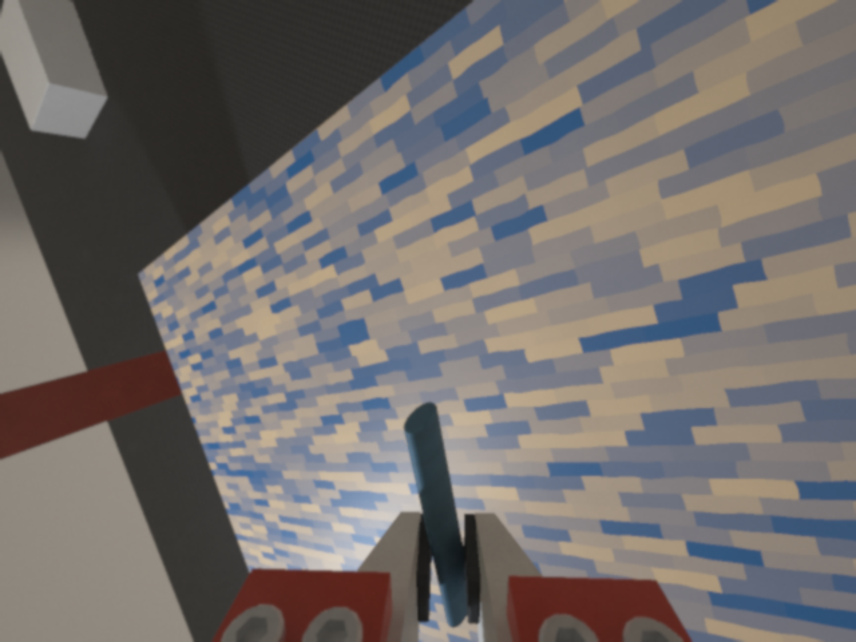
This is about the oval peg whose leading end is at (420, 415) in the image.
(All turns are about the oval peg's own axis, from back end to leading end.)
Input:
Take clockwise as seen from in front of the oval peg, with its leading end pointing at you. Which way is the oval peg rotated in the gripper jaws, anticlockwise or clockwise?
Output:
Clockwise

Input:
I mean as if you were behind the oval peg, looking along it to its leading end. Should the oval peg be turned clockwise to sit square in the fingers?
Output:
Yes

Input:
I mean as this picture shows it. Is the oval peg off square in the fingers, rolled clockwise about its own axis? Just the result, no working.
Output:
Yes

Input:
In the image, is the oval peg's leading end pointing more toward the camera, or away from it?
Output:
Toward

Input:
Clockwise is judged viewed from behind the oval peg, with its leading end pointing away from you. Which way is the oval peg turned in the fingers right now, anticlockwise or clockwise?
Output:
Anticlockwise
